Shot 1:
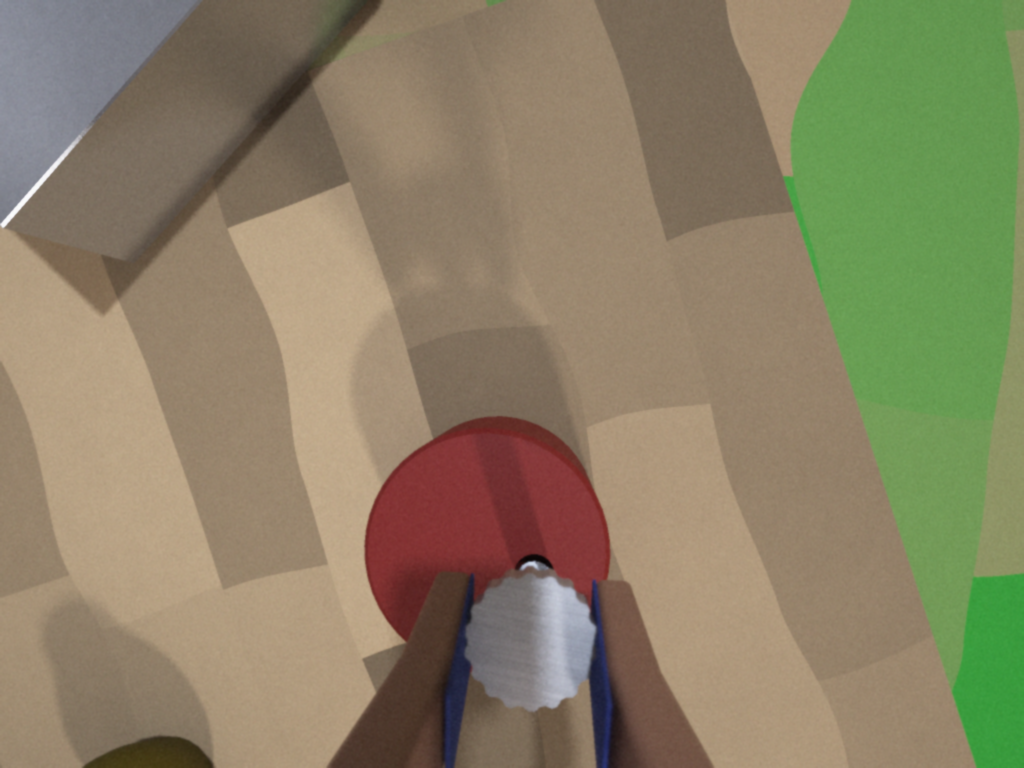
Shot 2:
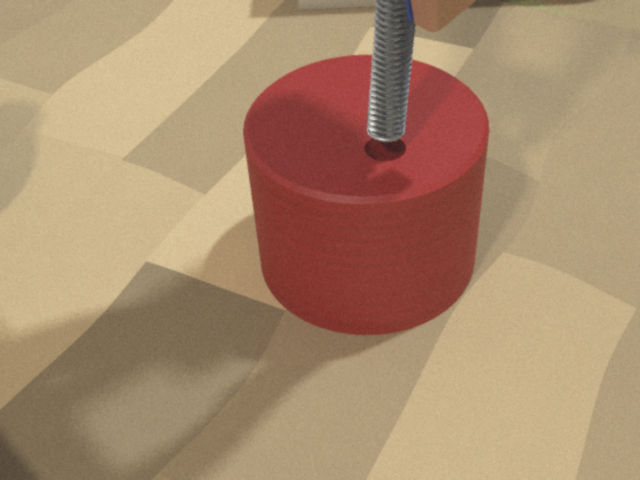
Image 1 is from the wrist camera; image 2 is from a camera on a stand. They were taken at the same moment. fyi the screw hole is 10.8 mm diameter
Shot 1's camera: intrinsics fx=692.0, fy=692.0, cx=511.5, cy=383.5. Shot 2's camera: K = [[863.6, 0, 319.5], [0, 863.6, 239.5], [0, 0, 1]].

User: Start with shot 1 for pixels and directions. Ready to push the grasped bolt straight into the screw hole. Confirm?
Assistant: No. Tilt the grasped bolt's rear end 6 degrees farther from the camera, pivoting on its tip. Then slide it straight in.
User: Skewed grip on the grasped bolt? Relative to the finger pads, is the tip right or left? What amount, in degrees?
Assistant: 0 degrees
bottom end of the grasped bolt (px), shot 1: (534, 580)
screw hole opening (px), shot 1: (534, 574)
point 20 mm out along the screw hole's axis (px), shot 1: (533, 598)
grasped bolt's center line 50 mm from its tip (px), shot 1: (531, 632)
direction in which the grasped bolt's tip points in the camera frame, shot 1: [0.04, 0.09, 1.00]
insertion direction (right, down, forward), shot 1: [0.04, -0.02, 1.00]
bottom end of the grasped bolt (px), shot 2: (385, 132)
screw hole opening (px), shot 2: (385, 148)
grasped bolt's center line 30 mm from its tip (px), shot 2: (395, 23)
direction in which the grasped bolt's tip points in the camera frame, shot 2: [-0.03, 0.77, 0.64]
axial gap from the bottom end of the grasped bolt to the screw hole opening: 0.005 m
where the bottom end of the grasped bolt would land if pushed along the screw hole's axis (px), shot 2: (385, 148)
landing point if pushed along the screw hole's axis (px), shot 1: (534, 574)
